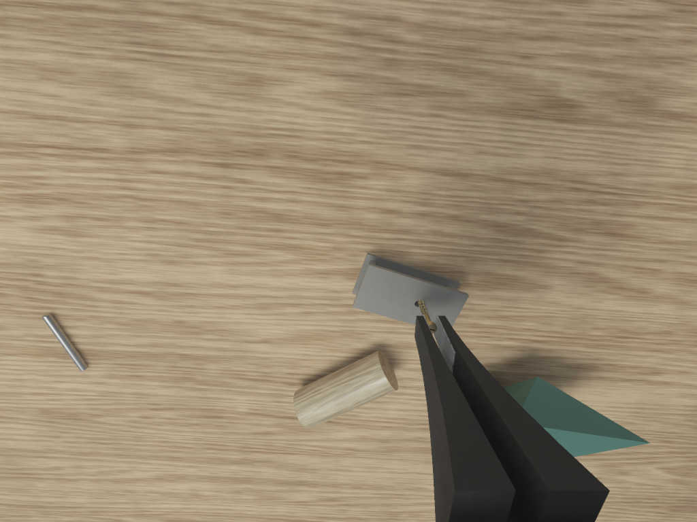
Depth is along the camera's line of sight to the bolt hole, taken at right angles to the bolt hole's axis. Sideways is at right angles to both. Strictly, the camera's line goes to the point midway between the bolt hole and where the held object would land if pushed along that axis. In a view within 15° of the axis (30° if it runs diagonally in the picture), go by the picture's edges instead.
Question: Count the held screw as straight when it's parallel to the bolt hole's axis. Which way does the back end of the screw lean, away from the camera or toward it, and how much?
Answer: Away from the camera, 2.3 degrees.

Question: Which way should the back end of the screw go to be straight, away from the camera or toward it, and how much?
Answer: Toward the camera, 2.3 degrees.

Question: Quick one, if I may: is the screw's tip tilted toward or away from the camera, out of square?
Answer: Toward

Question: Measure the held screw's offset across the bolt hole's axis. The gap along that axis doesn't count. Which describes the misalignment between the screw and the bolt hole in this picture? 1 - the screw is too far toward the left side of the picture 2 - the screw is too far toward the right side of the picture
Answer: 2
